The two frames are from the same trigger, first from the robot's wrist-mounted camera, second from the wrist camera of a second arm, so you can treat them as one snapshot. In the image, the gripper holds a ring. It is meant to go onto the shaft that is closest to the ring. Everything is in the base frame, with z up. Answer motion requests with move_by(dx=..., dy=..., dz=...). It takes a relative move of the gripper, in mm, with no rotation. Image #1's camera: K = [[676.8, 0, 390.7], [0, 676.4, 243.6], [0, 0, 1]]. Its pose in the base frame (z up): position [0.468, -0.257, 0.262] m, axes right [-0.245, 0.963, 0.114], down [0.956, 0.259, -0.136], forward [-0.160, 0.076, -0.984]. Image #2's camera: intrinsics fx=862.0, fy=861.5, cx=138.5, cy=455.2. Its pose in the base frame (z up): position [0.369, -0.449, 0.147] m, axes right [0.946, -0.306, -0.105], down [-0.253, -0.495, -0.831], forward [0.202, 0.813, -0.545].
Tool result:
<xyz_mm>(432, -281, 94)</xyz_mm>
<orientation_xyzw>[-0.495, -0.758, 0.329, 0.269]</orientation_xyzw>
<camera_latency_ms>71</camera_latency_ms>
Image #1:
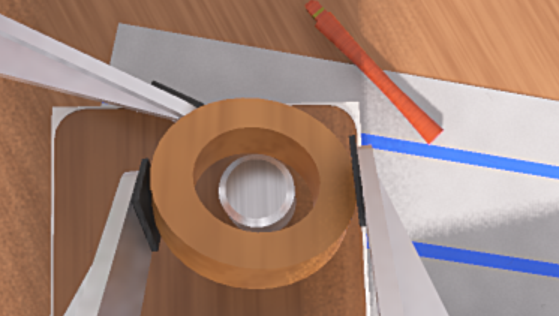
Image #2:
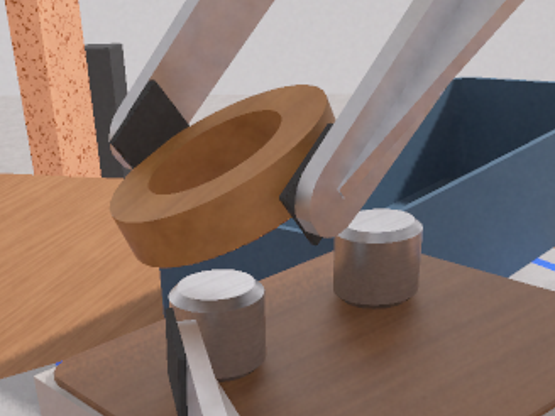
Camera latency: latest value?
71 ms
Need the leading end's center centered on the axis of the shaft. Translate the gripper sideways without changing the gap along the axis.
move_by(dx=-7, dy=-3, dz=0)
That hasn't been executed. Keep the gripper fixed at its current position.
move_by(dx=0, dy=0, dz=0)
